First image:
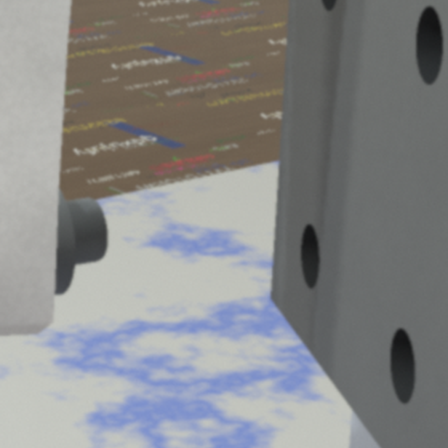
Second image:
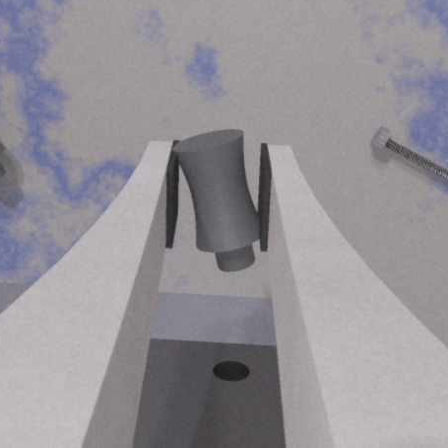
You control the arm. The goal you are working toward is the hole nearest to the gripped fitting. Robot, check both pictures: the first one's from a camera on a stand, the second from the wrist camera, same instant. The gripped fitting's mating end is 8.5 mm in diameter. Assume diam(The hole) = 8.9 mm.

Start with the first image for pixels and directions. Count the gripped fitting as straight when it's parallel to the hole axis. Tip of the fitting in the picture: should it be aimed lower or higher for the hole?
lower

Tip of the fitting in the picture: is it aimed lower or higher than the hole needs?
higher

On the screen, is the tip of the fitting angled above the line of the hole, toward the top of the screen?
Yes

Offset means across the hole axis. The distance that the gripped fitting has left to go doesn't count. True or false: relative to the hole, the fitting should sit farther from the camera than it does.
True

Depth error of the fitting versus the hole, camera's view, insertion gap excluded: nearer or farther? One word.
nearer

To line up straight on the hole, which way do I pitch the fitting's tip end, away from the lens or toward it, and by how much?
Toward the lens, 13.5°

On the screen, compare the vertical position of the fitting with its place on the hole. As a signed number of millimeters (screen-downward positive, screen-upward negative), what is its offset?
-4.5 mm
